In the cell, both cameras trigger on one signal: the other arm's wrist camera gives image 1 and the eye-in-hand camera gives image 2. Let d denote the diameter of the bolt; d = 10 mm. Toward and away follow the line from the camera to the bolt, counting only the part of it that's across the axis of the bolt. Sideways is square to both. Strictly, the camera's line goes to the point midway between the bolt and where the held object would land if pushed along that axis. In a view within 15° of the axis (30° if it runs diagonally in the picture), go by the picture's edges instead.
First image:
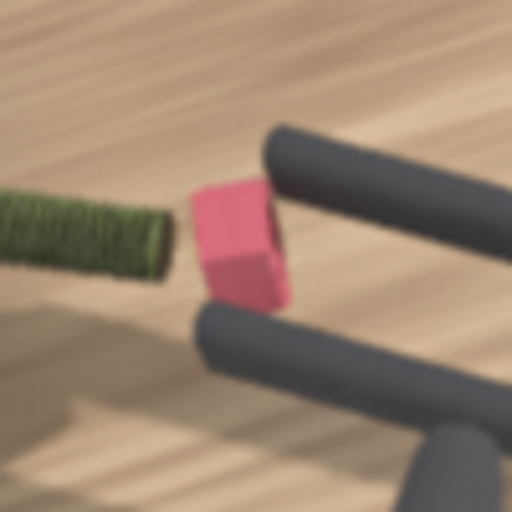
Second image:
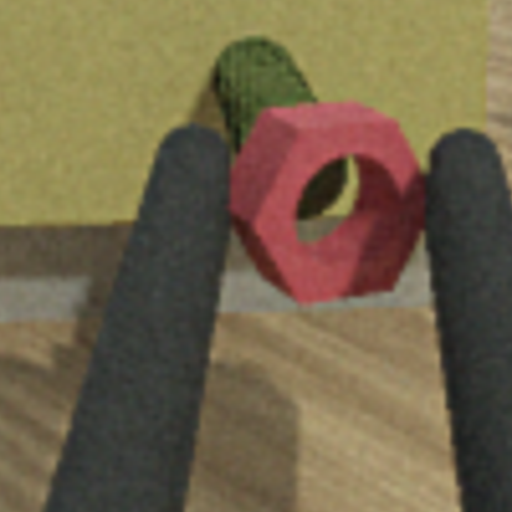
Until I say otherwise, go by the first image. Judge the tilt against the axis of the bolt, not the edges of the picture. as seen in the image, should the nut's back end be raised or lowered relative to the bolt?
it should be lowered.
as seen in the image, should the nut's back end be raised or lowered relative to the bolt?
it should be lowered.
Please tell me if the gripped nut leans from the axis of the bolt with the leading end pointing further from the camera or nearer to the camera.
Nearer
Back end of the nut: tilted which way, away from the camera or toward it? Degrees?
Away from the camera, 6.0°
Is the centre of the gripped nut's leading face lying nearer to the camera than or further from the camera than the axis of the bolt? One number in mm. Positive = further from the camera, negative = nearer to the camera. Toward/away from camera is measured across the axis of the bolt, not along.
0
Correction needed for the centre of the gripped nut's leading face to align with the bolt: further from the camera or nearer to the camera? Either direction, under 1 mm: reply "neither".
neither
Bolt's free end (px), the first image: (165, 248)
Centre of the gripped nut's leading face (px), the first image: (207, 254)
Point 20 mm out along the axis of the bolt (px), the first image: (325, 269)
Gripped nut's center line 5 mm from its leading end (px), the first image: (248, 247)
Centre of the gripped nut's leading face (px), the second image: (306, 189)
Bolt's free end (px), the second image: (299, 172)
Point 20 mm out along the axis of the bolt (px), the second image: (330, 237)
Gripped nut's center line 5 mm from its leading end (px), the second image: (330, 202)
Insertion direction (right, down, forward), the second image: [-0.14, -0.28, 0.95]
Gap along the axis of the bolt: 5 mm
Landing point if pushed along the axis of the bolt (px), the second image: (299, 173)
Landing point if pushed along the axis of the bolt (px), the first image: (165, 248)
